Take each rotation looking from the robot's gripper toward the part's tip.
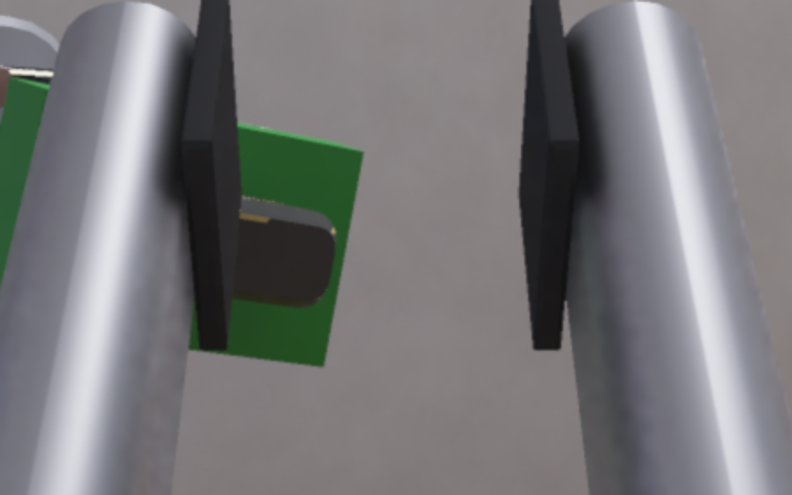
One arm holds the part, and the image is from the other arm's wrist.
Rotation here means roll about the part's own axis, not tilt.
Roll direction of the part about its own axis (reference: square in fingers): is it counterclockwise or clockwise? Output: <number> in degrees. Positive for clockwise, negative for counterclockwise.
-7
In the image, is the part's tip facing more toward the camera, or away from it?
Toward
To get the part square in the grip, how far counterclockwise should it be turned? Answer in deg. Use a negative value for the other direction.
-7
